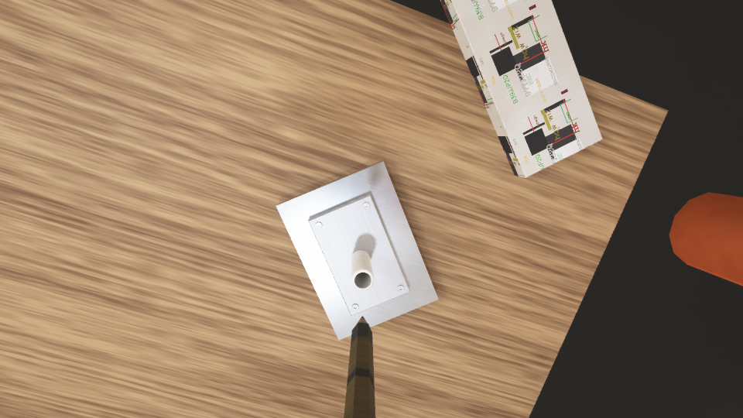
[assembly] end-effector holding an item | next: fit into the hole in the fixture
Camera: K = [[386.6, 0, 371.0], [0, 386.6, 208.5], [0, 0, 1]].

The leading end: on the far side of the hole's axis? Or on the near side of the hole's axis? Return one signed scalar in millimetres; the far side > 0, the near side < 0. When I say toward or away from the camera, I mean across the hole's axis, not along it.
-10

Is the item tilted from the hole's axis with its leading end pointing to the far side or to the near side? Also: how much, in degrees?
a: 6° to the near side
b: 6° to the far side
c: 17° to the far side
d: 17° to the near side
b
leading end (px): [362, 317]
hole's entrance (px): [362, 280]
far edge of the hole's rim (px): [363, 288]
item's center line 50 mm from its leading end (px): [360, 382]
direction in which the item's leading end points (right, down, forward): [-0.01, -0.08, 1.00]
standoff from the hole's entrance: 67 mm
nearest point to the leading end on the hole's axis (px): [369, 340]
